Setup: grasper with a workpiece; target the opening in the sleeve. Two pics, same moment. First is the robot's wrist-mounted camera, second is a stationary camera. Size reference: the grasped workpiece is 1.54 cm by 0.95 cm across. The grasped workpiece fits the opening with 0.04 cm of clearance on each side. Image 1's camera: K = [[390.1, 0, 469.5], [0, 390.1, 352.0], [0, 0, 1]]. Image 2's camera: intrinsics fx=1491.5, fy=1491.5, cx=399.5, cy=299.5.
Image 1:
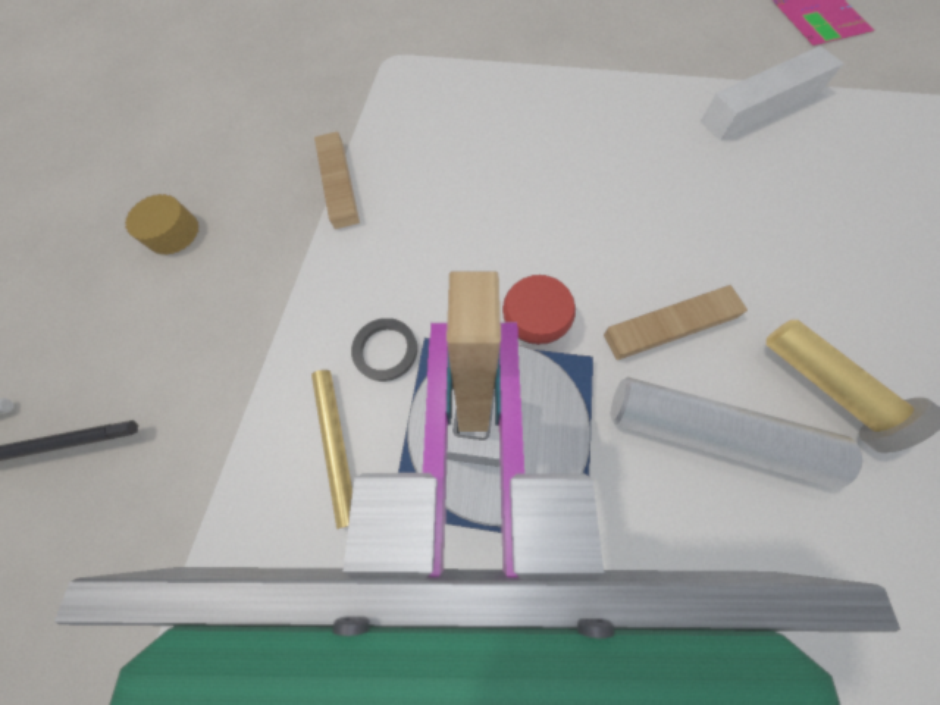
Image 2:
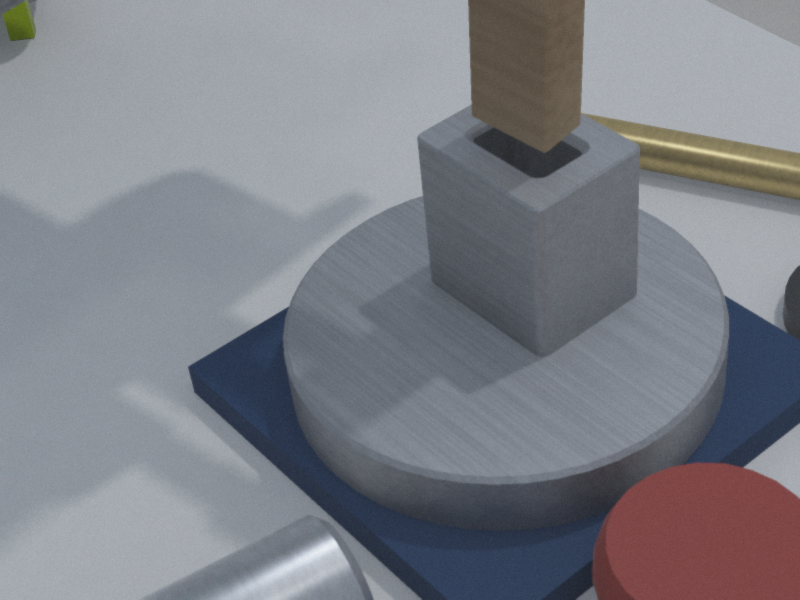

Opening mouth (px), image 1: (473, 411)
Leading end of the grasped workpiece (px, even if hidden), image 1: (473, 409)
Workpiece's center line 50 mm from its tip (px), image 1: (473, 343)
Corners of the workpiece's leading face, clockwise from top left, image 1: (462, 390), (485, 390), (485, 430), (461, 429)
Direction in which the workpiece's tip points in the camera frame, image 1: [0.01, 0.42, 0.91]
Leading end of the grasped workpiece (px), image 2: (525, 123)
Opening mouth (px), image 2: (526, 140)
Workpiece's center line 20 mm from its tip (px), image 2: (525, 20)
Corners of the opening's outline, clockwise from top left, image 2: (469, 134), (515, 108), (584, 147), (538, 175)
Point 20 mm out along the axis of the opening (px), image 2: (522, 33)
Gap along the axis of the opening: 3.4 mm
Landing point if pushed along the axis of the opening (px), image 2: (526, 140)
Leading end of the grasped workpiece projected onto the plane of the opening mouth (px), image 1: (474, 411)

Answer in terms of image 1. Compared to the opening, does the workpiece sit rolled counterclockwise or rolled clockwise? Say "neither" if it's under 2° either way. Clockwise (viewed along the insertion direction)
Counterclockwise

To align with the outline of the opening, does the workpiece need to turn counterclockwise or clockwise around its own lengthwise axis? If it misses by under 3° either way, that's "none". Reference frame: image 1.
Clockwise

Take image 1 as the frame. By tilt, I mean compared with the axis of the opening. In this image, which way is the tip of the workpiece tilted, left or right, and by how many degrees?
Left, 2 degrees

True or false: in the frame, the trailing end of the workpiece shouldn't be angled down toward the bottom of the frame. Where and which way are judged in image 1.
False

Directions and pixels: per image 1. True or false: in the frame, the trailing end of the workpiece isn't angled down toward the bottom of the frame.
True

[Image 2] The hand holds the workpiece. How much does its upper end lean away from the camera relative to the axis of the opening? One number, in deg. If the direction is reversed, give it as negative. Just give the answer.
-5

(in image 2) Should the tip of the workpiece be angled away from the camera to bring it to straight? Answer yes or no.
no
